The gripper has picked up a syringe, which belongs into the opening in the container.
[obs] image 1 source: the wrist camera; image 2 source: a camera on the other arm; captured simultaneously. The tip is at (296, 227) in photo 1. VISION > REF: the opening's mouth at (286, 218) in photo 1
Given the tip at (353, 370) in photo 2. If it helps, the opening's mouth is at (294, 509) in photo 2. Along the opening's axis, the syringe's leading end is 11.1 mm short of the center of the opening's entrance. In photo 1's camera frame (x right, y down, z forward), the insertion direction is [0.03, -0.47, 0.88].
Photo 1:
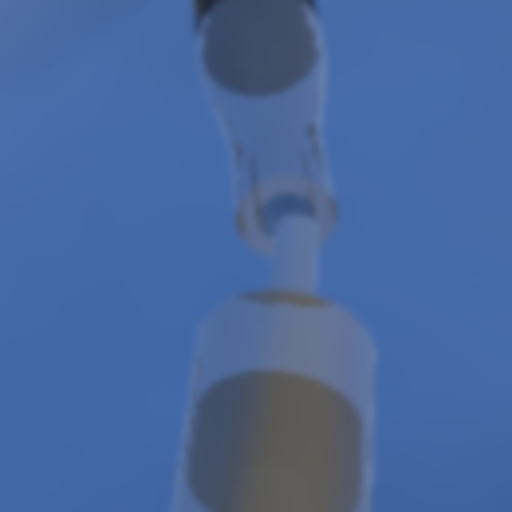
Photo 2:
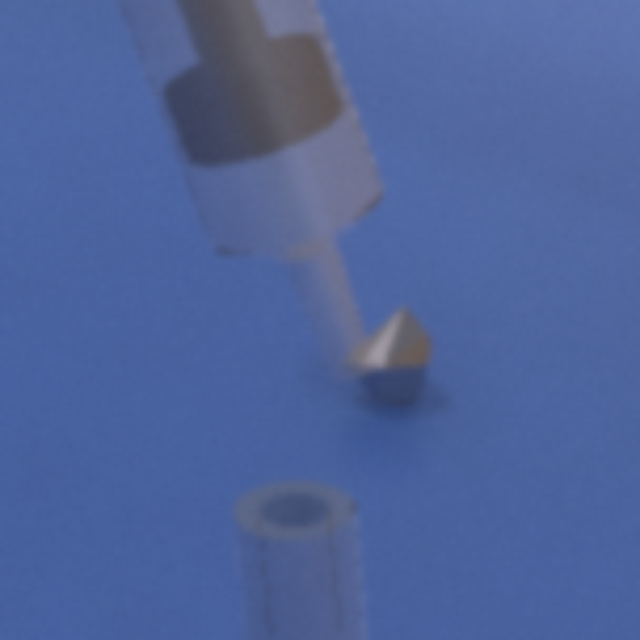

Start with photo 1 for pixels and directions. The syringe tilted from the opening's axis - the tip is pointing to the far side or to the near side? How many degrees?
near side, 10.9 degrees

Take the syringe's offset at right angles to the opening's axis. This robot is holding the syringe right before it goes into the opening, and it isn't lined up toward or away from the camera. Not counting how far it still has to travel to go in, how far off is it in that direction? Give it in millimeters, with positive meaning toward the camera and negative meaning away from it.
+6.4 mm

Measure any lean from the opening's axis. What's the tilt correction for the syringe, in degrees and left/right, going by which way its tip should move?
10.5° left

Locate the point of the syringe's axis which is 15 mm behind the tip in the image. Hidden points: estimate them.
(284, 356)

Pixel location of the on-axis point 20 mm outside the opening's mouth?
(306, 344)

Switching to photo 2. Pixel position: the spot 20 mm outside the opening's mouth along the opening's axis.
(274, 287)

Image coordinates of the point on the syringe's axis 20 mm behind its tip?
(271, 151)

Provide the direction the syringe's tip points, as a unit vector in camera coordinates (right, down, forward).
[0.36, 0.93, 0.11]

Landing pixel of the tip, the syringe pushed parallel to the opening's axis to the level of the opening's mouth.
(363, 491)

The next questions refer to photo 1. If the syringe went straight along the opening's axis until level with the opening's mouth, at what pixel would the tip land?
(286, 164)

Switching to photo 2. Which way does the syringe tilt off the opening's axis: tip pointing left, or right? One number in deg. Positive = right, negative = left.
14.8

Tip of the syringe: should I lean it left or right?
Left.

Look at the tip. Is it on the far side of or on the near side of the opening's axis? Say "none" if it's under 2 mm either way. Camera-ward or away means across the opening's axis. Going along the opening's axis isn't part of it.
far side

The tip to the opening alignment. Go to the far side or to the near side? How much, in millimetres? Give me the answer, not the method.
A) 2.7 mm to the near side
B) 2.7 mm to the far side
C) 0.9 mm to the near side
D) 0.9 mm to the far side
A
